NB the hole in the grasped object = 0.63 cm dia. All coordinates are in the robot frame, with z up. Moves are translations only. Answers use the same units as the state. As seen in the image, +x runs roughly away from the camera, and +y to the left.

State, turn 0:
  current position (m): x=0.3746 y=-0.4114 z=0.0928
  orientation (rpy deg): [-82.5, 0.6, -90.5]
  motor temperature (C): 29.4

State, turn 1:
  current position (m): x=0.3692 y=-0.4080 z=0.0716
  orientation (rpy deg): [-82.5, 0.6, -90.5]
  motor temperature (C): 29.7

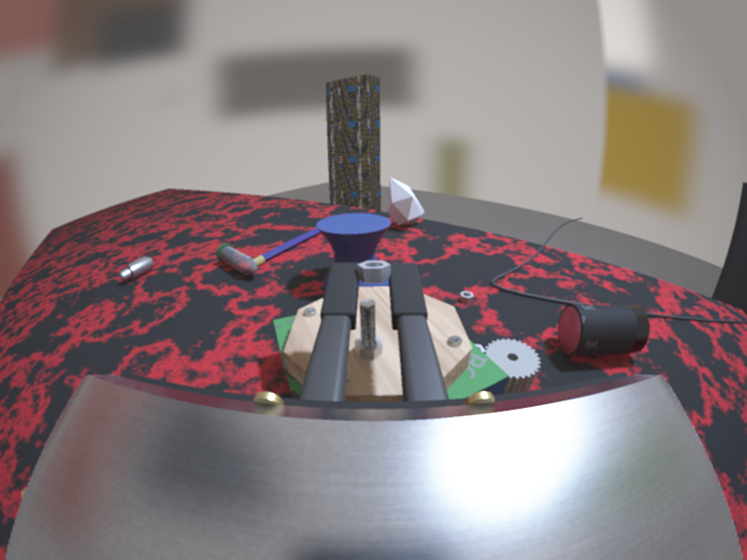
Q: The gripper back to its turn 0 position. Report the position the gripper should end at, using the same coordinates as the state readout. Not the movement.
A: x=0.3746 y=-0.4114 z=0.0928
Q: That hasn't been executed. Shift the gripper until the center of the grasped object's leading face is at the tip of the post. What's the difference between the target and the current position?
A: x=0.0021 y=0.0026 z=-0.0104
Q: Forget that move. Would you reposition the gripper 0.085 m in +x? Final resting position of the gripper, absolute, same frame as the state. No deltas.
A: x=0.4542 y=-0.4080 z=0.0716
